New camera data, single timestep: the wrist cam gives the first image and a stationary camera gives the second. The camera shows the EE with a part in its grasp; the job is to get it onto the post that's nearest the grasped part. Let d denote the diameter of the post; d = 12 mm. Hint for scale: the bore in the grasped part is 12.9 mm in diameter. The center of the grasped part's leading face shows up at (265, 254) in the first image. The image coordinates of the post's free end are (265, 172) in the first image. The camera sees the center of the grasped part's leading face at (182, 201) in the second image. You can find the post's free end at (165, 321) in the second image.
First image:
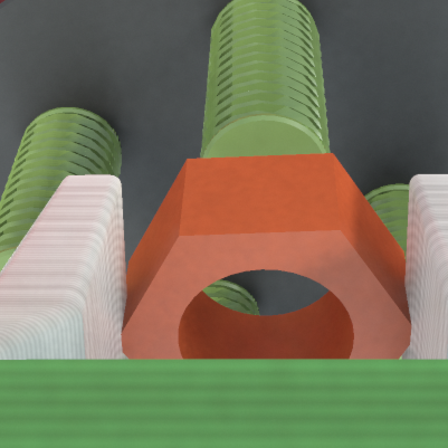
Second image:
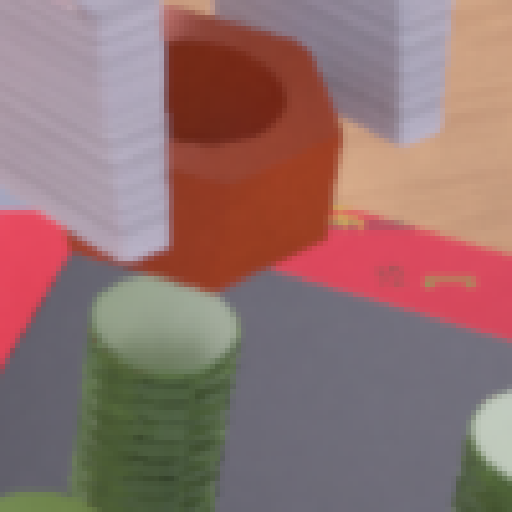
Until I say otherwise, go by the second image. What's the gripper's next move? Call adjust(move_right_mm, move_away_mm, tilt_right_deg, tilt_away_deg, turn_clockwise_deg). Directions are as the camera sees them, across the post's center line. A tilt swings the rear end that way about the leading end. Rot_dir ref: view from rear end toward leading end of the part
adjust(-0.1, 0.1, 0, 0, 0)
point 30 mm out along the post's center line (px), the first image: (266, 417)
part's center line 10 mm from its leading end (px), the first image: (265, 337)
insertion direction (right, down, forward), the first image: [0.01, -0.53, 0.85]
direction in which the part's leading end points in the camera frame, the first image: [0.01, -0.53, 0.85]
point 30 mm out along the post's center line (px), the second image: (207, 0)
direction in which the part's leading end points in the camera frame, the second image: [-0.04, 0.83, 0.56]
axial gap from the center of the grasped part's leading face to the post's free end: 11.8 mm
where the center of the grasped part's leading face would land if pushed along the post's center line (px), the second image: (166, 322)
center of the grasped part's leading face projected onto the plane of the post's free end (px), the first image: (265, 173)
